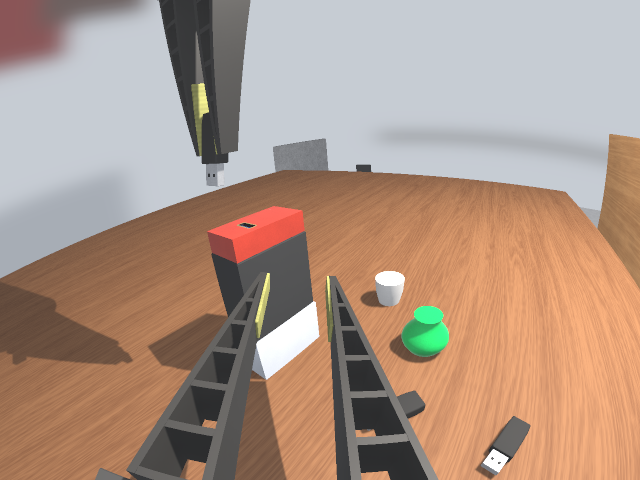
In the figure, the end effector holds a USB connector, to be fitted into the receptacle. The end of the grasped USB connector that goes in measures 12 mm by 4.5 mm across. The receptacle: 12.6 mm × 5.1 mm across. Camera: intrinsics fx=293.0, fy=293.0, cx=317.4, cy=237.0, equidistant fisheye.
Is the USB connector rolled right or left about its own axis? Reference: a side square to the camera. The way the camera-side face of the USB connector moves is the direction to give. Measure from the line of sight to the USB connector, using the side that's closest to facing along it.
Right
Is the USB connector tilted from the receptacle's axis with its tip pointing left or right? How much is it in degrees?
Left, 8°
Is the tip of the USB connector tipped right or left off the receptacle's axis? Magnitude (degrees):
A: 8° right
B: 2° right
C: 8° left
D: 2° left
C
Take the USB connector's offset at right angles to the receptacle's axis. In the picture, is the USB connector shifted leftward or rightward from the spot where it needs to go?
It's shifted leftward.
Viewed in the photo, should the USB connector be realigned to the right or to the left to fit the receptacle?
Right
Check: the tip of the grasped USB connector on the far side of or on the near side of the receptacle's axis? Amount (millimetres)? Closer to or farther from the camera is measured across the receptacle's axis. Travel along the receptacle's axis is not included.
Near side, 18.7 mm
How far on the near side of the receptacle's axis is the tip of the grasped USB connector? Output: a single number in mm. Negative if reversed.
18.7
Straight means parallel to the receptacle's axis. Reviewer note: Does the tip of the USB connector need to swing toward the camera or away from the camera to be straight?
The tip needs to swing 5° away from the camera.
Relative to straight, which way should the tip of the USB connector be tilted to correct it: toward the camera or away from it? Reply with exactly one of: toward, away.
away
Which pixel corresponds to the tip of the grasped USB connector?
[215, 185]
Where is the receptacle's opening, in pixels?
[246, 225]
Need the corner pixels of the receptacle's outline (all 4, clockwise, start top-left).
[237, 225], [244, 222], [255, 225], [249, 228]
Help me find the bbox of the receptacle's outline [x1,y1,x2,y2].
[237, 222, 255, 228]
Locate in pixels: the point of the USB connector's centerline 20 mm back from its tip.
[214, 148]
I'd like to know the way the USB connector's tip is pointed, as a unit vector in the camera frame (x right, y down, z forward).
[-0.02, 0.97, 0.25]
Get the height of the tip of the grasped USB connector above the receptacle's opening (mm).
31.4 mm
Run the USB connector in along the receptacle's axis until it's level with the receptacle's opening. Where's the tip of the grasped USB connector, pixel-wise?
[225, 239]
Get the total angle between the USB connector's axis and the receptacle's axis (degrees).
9°
